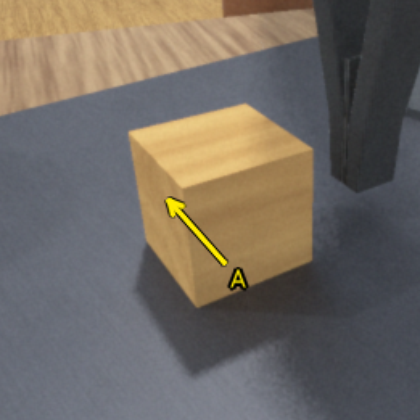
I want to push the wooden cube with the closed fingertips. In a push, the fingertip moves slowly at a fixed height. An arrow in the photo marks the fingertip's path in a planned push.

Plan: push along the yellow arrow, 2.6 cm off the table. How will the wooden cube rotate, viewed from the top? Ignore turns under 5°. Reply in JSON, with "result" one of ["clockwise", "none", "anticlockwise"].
{"result": "clockwise"}
